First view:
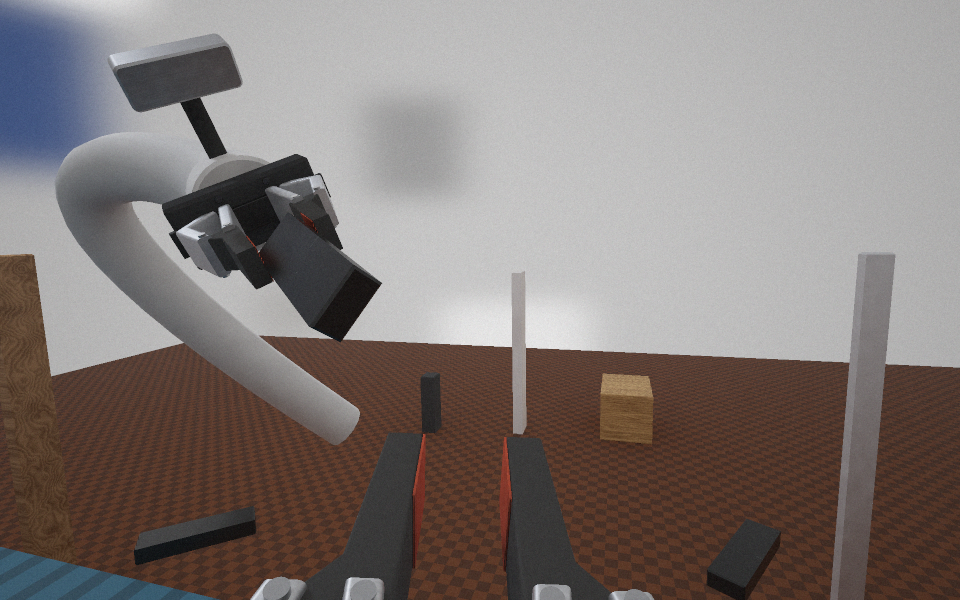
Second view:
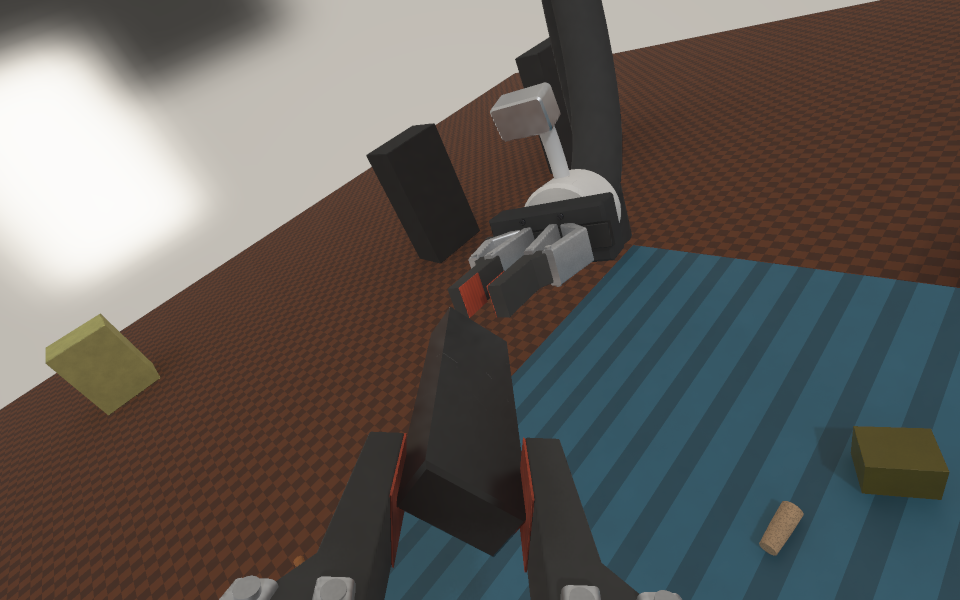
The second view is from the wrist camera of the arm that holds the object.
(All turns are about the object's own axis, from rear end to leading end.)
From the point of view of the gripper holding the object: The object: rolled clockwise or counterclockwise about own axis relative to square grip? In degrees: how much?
clockwise, 31.2°
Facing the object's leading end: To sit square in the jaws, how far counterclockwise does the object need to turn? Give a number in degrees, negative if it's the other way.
-31.2
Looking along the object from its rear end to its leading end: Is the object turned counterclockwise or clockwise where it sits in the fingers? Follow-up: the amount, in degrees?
clockwise, 31.2°
